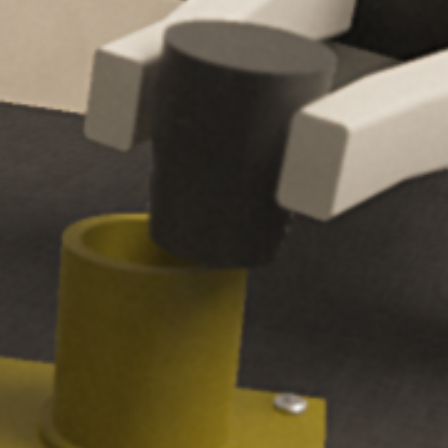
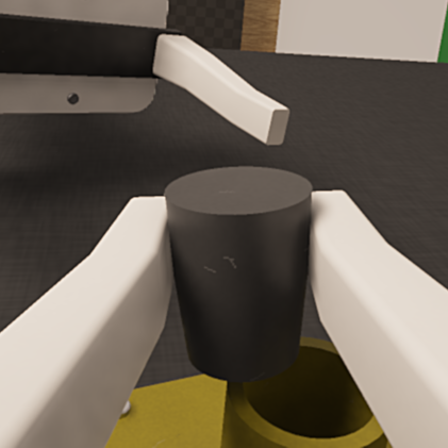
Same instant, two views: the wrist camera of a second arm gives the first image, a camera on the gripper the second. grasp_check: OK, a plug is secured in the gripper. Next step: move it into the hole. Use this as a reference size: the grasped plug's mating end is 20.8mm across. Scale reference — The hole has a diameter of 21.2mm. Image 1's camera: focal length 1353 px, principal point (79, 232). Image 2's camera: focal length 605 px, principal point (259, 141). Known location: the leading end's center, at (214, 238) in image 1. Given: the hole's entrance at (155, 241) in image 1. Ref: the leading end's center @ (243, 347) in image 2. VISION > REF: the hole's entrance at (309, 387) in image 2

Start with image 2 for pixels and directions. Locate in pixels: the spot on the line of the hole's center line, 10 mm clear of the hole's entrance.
(317, 333)
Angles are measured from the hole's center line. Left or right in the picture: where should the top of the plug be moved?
Right
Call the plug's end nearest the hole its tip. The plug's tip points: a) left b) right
b
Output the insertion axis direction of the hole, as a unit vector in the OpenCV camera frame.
[-0.10, 0.95, 0.30]
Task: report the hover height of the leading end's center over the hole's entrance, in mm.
4.0
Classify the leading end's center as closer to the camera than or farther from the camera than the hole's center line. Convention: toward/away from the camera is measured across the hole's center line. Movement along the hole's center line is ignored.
Farther
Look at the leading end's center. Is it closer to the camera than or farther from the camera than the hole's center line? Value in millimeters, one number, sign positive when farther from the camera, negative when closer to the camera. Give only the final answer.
2.2
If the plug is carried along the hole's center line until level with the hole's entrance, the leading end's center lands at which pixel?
(241, 367)
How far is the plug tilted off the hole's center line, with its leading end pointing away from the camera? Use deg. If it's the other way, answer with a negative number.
-2
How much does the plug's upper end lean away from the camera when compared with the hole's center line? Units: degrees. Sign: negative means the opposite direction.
2
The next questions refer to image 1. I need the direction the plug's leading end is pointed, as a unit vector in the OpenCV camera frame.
[-0.12, 0.90, 0.41]
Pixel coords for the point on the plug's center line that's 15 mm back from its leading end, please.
(233, 133)
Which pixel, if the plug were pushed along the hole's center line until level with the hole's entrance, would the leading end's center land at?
(211, 266)
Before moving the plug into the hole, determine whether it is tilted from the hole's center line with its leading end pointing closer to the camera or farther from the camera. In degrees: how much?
6° farther
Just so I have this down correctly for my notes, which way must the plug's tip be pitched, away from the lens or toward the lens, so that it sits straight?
Toward
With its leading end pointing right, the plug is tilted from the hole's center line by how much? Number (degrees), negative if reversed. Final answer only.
-4
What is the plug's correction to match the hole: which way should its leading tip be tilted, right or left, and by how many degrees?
Right, 4 degrees
